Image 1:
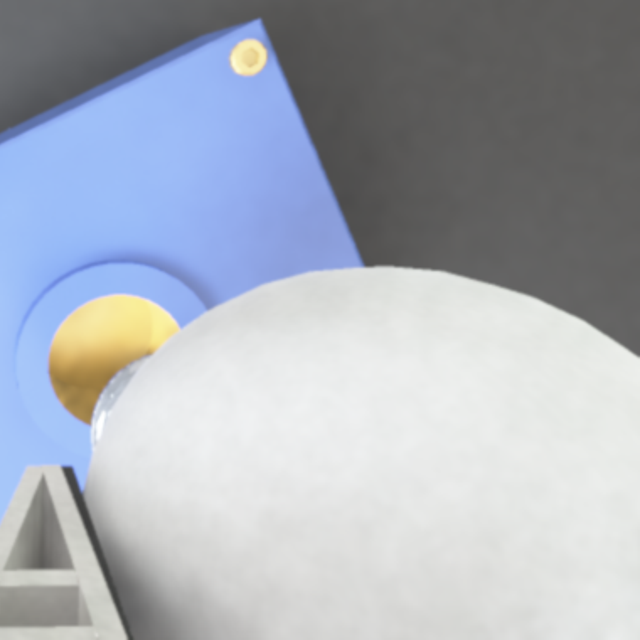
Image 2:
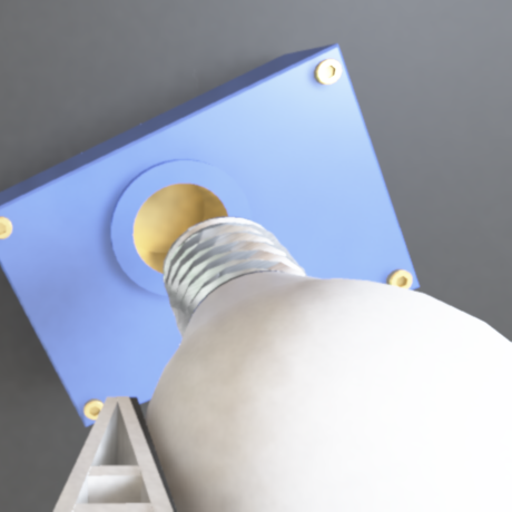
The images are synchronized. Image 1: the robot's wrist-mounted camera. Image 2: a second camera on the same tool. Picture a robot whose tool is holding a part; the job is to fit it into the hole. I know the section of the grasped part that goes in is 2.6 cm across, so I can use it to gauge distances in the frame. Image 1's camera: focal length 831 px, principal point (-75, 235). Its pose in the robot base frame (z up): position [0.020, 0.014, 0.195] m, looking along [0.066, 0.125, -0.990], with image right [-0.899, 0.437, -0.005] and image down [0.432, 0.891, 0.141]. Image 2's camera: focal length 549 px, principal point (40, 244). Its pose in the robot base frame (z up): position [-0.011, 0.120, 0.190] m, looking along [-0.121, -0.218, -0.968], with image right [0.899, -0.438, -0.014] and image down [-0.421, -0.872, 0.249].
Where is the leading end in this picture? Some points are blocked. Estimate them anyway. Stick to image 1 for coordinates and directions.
(172, 434)

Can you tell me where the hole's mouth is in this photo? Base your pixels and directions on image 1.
(118, 363)

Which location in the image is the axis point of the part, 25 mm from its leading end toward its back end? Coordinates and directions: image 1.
(236, 474)

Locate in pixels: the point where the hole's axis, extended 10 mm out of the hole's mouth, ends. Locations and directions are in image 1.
(130, 379)

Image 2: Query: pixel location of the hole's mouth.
(181, 230)

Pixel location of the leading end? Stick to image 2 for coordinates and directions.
(220, 268)

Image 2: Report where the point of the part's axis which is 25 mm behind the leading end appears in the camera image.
(258, 333)

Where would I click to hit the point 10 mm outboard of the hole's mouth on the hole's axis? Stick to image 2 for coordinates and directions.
(190, 239)

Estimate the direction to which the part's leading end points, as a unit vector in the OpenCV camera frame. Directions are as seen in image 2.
[0.03, -0.43, 0.90]

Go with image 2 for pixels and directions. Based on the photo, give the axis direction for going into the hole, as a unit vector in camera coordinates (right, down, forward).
[0.01, -0.25, 0.97]

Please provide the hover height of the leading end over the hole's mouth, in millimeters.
36.2

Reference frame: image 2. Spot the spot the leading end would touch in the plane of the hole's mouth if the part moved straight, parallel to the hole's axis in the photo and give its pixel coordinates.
(181, 230)

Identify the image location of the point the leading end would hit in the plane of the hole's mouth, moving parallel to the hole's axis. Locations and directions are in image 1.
(118, 363)

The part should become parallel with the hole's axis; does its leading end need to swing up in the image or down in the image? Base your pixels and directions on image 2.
Down

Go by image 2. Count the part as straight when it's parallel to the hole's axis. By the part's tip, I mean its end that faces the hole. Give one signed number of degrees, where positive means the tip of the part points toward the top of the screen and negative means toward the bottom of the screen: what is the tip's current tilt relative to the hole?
11

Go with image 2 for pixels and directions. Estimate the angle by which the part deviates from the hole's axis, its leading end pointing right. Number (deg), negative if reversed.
1
